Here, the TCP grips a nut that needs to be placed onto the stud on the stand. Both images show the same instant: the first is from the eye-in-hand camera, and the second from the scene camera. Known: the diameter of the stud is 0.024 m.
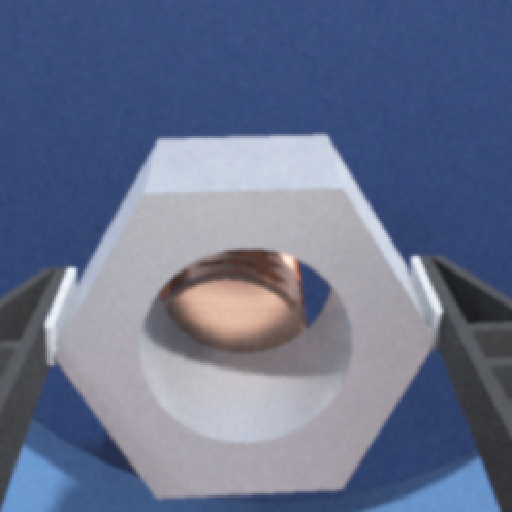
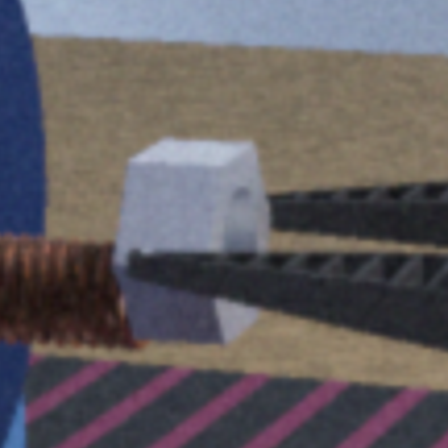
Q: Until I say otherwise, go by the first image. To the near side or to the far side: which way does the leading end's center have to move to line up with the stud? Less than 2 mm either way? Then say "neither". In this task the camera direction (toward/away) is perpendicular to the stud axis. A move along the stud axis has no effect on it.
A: Far side
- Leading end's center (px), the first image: (245, 271)
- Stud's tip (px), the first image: (226, 352)
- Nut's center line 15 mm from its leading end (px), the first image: (246, 324)
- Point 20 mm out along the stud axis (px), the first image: (224, 439)
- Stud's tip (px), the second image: (145, 297)
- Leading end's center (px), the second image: (148, 238)
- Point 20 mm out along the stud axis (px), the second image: (234, 302)
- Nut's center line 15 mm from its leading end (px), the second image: (215, 242)
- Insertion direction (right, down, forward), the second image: [-0.96, -0.06, 0.26]
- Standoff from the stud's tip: 0.1 mm
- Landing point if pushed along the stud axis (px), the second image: (147, 238)
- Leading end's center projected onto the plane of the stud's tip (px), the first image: (245, 270)
